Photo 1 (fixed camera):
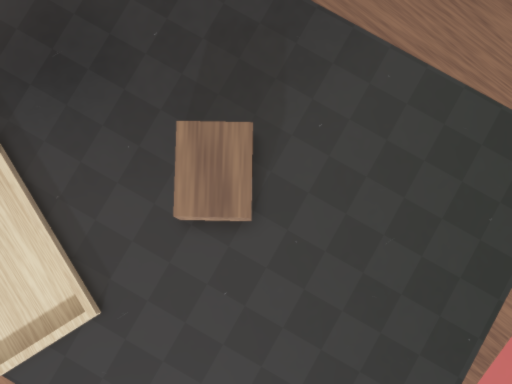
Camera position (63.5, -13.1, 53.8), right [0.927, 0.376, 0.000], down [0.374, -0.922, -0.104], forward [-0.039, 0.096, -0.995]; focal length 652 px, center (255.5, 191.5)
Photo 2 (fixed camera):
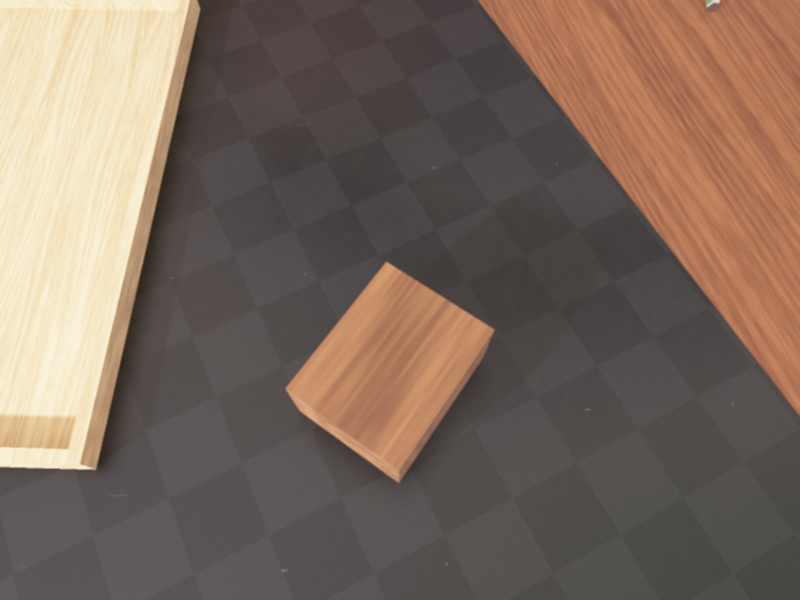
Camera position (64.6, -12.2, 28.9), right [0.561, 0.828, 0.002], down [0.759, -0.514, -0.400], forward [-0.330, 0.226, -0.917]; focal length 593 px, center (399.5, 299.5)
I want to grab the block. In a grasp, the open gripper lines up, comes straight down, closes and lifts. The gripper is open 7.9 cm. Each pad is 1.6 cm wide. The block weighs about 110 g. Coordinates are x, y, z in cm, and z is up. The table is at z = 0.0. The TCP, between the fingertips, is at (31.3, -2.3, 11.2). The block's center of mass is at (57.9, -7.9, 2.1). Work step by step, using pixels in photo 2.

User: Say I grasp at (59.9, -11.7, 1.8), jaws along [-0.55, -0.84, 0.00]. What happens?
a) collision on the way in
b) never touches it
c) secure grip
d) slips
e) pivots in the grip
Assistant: Open fingertips: (258, 459) and (435, 456)
Their height above the table: 1.8 cm
Way in: clear.
The fingers overlap it by 2.4 cm from their tips.
They meet a corner or a slope.
That's too steep for friction to hold.
Answer: d
